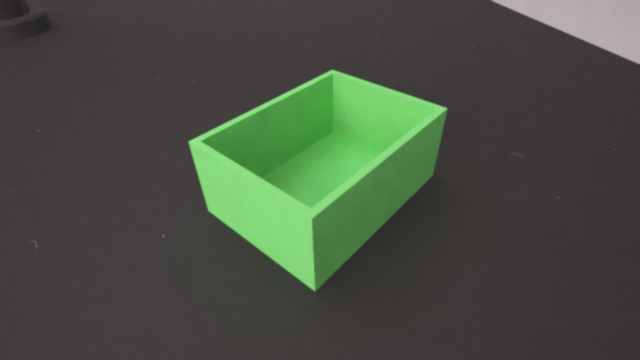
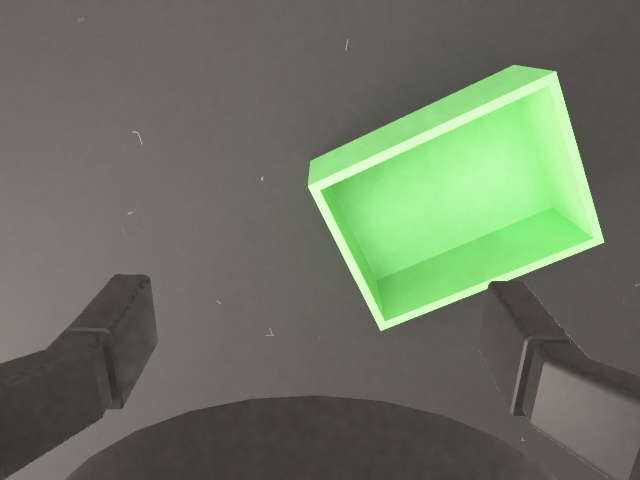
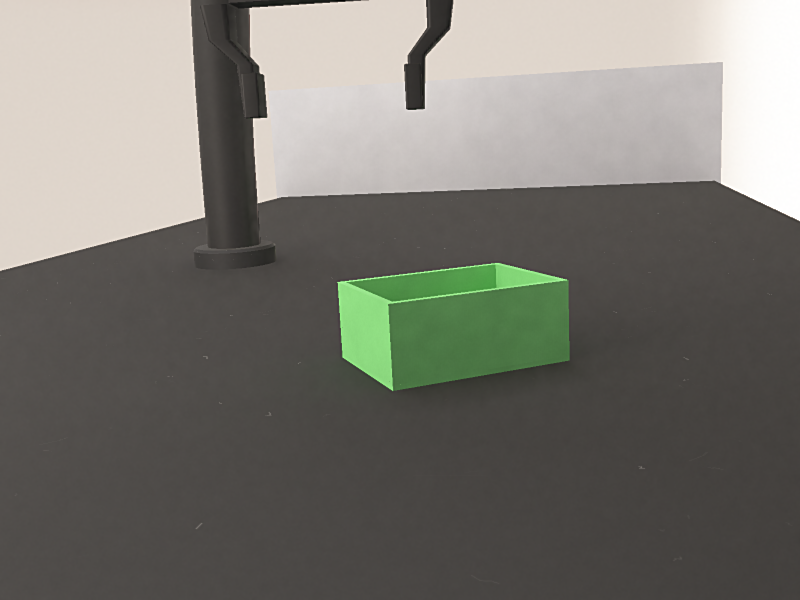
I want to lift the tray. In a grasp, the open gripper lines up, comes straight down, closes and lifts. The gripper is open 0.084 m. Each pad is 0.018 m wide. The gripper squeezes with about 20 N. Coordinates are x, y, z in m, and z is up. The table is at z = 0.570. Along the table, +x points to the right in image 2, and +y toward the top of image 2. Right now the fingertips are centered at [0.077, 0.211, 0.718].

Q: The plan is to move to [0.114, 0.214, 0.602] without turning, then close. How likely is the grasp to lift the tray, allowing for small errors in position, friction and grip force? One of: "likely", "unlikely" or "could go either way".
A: could go either way

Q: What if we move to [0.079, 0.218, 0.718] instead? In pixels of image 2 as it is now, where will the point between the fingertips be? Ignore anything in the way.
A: [327, 289]

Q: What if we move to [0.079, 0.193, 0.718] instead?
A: [325, 371]
